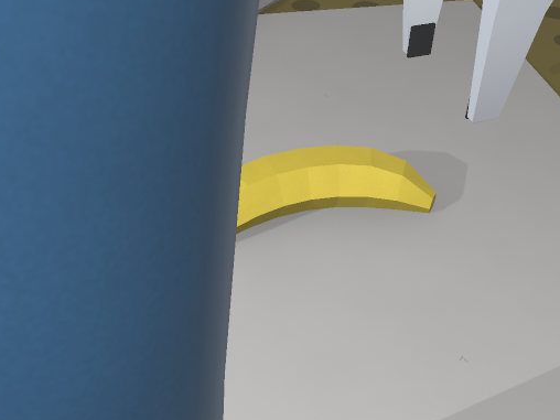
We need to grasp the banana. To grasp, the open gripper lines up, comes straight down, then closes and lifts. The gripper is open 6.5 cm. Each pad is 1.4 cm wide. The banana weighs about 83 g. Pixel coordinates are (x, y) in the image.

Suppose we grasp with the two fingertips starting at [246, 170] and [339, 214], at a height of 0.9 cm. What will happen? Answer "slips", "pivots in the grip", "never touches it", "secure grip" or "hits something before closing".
secure grip
